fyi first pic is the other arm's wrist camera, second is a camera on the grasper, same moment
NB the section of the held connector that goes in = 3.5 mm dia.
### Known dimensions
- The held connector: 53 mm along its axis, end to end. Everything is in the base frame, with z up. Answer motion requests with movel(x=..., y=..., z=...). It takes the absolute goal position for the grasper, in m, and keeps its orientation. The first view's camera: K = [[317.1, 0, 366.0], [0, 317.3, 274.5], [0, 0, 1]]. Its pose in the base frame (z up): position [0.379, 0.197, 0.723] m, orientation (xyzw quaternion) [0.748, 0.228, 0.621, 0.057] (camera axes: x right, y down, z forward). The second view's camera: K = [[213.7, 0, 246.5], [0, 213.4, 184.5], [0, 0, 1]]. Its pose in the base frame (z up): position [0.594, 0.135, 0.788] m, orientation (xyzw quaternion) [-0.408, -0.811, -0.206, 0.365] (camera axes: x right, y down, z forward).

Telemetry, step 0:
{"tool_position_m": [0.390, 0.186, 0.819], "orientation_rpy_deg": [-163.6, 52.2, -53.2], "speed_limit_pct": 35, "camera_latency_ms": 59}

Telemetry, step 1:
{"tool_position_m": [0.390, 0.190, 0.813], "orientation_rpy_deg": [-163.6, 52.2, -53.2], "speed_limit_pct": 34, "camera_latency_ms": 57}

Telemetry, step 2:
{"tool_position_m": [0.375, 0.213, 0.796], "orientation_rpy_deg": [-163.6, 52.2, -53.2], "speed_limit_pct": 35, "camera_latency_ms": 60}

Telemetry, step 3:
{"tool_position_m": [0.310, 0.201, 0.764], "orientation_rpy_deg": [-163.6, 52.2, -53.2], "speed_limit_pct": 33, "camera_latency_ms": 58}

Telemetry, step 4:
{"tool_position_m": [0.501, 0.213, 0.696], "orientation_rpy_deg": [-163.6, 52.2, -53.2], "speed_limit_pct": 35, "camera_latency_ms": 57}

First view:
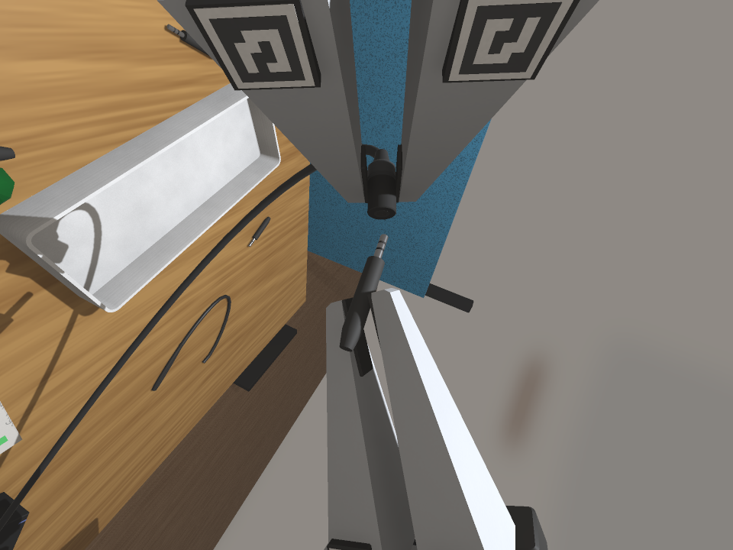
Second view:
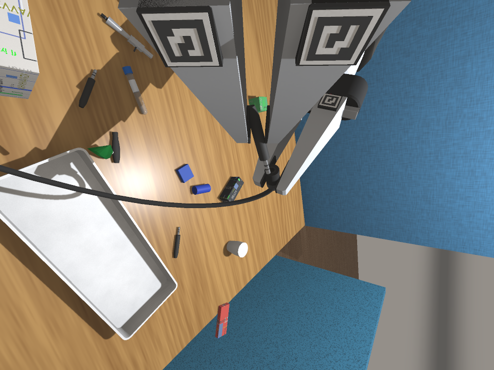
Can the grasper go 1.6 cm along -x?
movel(x=0.485, y=0.213, z=0.696)

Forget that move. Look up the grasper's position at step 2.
[0.375, 0.213, 0.796]

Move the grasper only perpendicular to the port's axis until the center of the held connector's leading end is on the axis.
movel(x=0.493, y=0.213, z=0.695)
